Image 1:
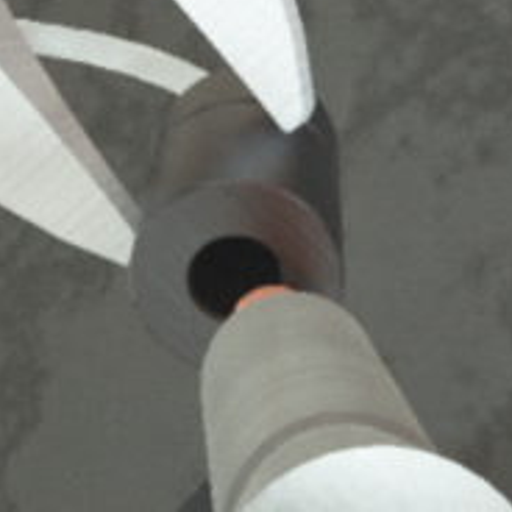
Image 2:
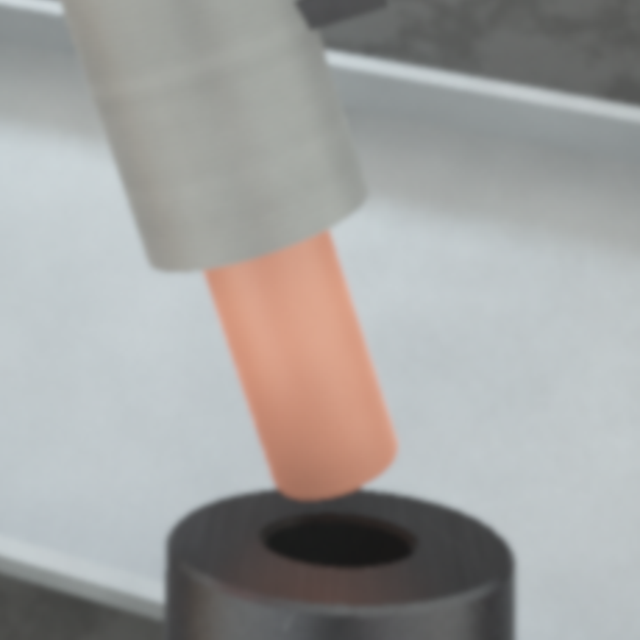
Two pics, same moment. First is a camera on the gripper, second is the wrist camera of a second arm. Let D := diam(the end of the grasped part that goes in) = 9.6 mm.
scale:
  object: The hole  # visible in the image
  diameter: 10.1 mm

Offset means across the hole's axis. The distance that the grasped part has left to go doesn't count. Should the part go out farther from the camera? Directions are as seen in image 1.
No
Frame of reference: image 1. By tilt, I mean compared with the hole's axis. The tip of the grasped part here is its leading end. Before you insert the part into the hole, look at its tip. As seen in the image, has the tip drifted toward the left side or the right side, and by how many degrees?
The left side, 5 degrees
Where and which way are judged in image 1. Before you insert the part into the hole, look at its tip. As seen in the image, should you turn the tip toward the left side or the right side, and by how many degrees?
The right side, 5 degrees
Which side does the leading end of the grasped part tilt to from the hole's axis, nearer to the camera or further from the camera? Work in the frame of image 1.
further
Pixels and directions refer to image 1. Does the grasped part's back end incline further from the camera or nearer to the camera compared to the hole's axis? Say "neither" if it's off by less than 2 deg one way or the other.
nearer
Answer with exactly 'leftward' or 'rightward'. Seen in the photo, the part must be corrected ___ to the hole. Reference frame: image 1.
leftward
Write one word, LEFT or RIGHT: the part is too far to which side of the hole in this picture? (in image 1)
RIGHT
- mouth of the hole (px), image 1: (236, 280)
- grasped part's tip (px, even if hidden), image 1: (272, 331)
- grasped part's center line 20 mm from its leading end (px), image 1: (291, 386)
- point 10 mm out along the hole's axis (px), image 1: (231, 333)
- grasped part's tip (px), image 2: (336, 465)
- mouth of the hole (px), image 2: (338, 538)
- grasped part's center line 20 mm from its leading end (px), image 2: (253, 211)
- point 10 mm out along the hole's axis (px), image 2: (340, 392)
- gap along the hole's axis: 3.3 mm
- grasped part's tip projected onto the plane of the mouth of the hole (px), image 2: (336, 511)
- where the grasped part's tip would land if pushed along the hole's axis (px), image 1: (273, 313)
